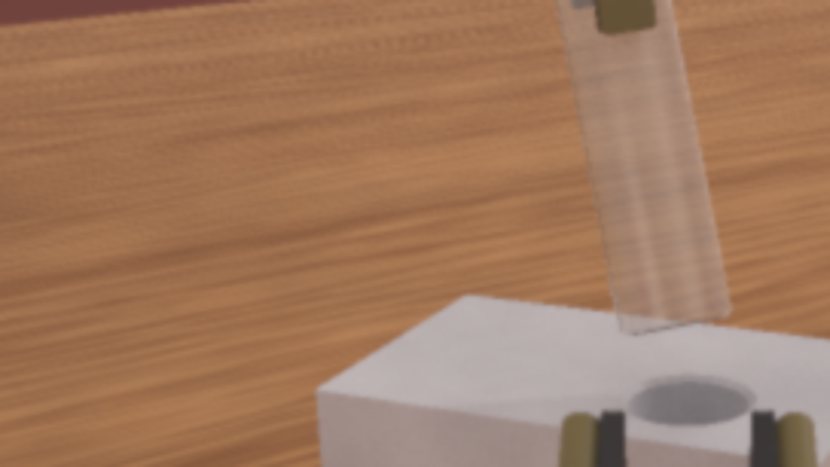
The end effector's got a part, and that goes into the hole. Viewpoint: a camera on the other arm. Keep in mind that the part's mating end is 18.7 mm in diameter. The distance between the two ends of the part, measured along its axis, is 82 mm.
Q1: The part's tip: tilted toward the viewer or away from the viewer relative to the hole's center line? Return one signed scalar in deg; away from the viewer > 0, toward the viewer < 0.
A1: -18

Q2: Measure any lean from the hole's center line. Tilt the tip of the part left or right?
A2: Left

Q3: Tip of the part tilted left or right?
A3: Right

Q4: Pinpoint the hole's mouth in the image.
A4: (688, 399)

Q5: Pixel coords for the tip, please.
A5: (676, 326)

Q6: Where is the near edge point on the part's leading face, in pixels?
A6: (673, 328)

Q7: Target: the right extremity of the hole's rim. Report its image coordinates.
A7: (750, 398)

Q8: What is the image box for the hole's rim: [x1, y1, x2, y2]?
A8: [626, 376, 750, 423]

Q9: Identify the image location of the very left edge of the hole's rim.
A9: (626, 400)

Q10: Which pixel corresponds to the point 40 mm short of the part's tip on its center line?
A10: (630, 87)

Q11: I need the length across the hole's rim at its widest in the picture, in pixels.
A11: 124 px

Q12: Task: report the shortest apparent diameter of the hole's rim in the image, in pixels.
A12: 47 px

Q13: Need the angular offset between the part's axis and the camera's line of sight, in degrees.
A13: 88°

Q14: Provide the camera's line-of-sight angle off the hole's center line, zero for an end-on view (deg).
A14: 68°

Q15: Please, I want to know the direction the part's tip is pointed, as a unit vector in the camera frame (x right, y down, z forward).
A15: [0.19, 0.98, -0.02]

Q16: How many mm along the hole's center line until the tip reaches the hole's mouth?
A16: 13.0 mm

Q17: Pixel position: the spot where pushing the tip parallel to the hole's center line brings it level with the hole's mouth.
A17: (677, 399)

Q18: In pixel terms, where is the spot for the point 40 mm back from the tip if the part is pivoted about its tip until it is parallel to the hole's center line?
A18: (674, 86)
